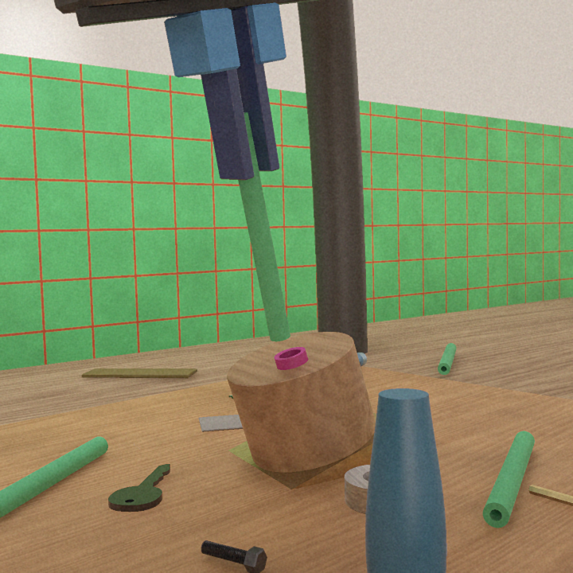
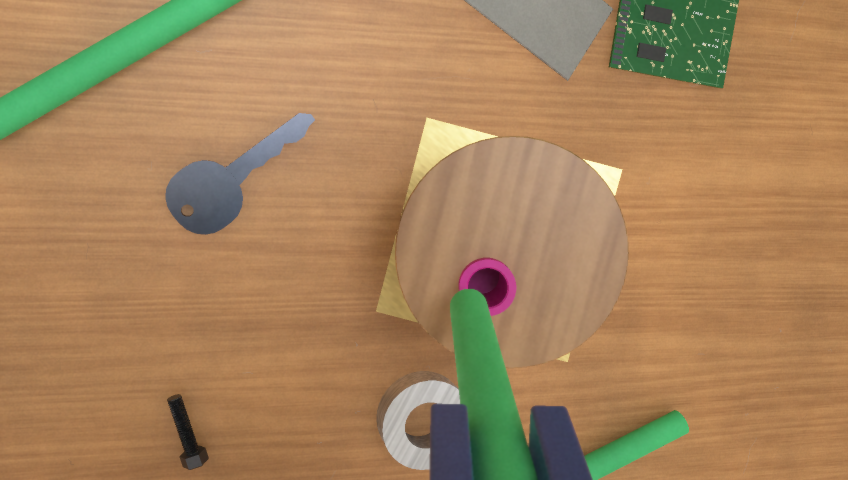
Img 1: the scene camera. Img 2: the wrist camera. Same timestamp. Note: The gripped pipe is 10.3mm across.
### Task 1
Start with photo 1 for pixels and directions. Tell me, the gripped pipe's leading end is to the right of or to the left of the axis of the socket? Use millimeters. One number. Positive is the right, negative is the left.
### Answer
-2
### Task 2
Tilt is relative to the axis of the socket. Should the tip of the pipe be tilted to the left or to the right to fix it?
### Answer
The tip should be tilted to the right.
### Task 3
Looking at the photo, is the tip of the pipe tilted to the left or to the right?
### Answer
To the left.
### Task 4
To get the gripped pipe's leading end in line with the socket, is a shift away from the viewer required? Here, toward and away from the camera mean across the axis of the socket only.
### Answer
yes
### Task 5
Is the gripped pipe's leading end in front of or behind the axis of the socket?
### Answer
in front
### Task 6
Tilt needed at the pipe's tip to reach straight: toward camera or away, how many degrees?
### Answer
Toward, 5°
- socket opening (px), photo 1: [289, 353]
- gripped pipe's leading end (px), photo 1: [280, 337]
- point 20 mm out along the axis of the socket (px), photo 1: [278, 316]
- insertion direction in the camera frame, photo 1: [0.27, 0.94, 0.21]
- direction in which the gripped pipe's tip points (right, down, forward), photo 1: [0.18, 0.94, 0.29]
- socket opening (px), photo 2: [487, 287]
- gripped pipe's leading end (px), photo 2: [468, 306]
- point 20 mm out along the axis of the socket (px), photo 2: [493, 298]
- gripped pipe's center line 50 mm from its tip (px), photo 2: [482, 375]
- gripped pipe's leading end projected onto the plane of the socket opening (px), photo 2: [466, 300]
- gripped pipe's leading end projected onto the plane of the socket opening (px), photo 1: [286, 358]
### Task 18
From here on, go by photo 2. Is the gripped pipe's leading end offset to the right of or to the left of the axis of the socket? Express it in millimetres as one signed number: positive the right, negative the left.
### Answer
-6
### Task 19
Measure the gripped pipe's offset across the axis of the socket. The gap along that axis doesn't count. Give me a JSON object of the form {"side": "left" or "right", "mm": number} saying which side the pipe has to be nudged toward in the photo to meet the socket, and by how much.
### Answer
{"side": "right", "mm": 6}
